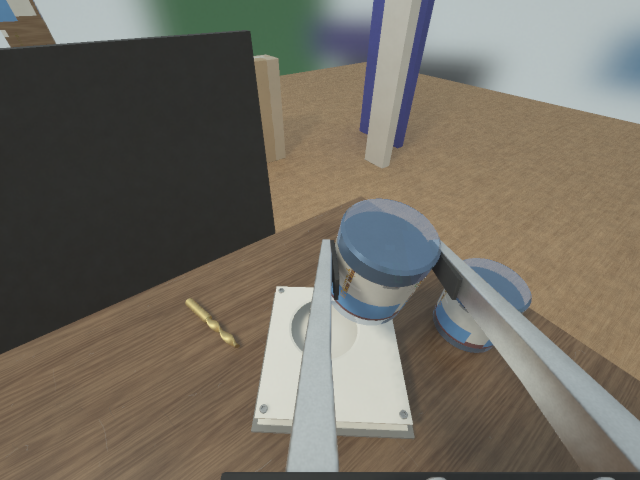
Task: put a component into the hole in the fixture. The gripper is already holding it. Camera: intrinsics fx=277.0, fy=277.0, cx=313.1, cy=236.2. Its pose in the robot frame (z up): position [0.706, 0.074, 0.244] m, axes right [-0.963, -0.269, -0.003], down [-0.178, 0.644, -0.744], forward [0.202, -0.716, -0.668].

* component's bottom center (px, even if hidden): [363, 289]
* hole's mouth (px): [324, 326]
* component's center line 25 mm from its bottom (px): [372, 270]
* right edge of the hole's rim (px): [357, 331]
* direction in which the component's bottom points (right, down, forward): [-0.10, 0.65, 0.75]
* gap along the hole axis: 0.0576 m
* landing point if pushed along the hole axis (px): [355, 329]
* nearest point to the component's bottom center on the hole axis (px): [326, 285]

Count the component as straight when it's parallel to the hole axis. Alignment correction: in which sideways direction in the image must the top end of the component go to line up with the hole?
Left

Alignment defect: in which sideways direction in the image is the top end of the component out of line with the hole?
Right

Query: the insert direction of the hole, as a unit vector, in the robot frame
[0.00, 0.00, -1.00]

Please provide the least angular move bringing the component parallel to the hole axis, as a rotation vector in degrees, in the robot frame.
[5, 8, 0]

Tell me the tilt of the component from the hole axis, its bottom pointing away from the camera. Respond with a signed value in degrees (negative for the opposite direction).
6

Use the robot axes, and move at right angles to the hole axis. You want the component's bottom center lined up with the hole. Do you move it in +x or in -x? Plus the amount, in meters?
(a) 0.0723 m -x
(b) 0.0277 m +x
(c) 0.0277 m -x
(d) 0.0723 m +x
b

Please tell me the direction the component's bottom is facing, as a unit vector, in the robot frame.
[0.14, -0.10, -0.99]

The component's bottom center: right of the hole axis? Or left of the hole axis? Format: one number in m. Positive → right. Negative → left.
0.0280

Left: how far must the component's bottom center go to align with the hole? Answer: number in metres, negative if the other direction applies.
0.0280

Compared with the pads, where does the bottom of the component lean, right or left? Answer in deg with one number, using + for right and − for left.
-6
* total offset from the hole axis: 0.0280 m
